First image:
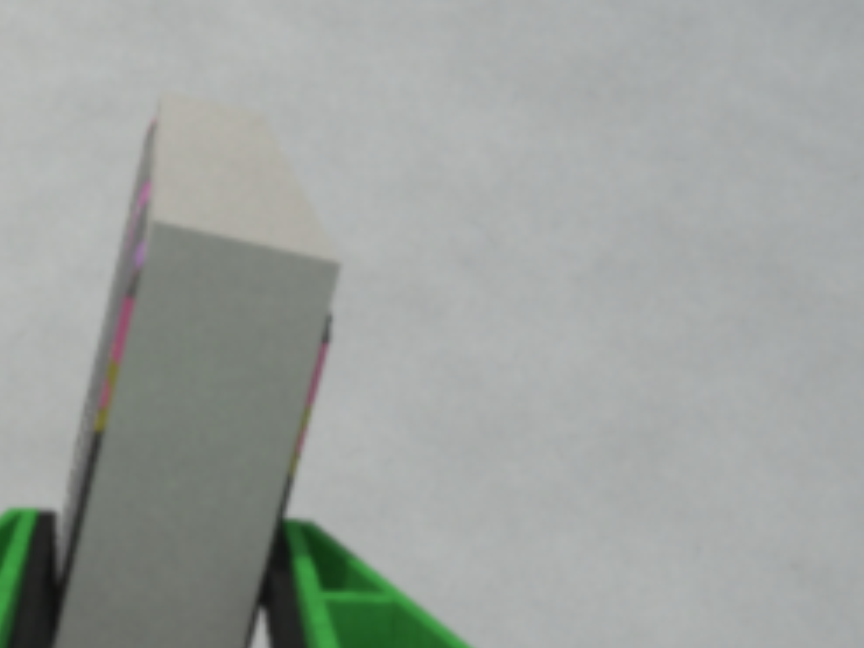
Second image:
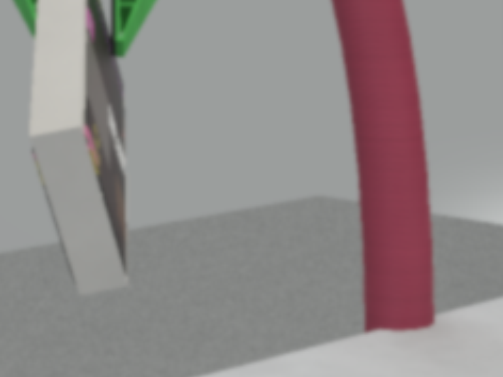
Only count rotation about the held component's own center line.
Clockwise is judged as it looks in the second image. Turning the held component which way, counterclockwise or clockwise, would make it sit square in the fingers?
Clockwise
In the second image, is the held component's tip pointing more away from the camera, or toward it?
Toward
